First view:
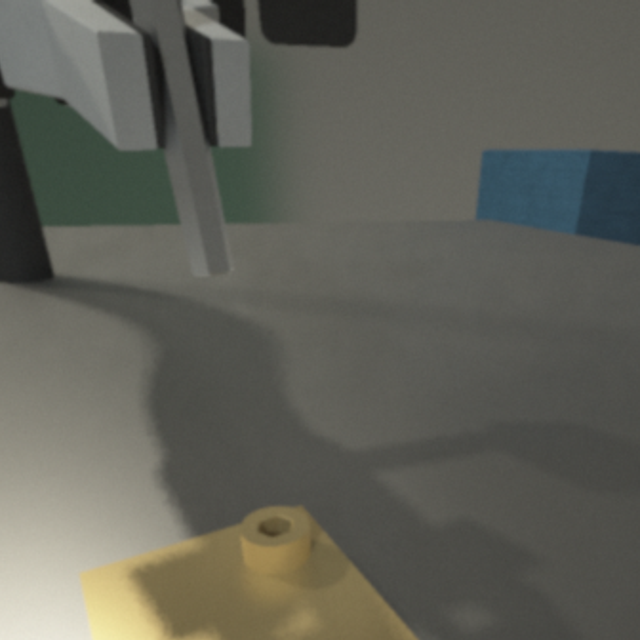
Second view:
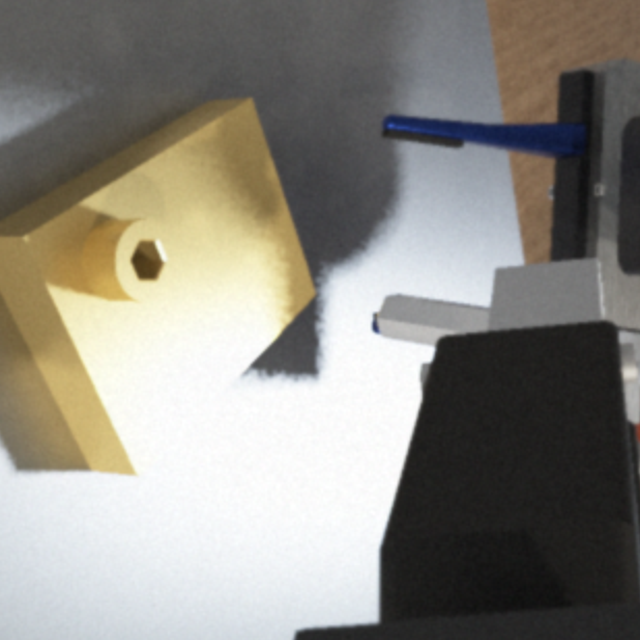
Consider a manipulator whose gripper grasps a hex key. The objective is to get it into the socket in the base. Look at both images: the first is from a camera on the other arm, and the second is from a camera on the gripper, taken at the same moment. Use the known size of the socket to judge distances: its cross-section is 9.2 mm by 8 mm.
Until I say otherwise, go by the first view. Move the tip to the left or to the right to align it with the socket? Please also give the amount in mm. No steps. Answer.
7.7 mm right
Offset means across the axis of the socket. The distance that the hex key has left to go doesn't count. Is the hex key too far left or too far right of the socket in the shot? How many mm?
Left, 7.7 mm
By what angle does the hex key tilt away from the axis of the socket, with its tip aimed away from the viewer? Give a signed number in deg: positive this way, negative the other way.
-4
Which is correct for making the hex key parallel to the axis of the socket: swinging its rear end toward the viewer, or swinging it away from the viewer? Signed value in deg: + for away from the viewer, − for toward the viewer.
-4
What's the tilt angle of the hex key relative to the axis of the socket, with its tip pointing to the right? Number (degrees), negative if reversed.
5
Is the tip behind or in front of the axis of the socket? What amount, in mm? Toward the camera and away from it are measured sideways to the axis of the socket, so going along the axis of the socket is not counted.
8.0 mm behind
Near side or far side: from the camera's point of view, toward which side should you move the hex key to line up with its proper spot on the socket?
Near side
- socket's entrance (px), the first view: (275, 525)
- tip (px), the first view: (214, 273)
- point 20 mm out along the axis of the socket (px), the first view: (269, 456)
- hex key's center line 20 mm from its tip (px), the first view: (190, 164)
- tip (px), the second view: (388, 315)
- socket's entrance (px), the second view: (148, 260)
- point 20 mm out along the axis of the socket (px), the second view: (228, 261)
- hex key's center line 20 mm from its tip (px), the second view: (488, 331)
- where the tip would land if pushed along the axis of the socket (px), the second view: (124, 306)
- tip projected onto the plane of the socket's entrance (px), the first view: (242, 511)
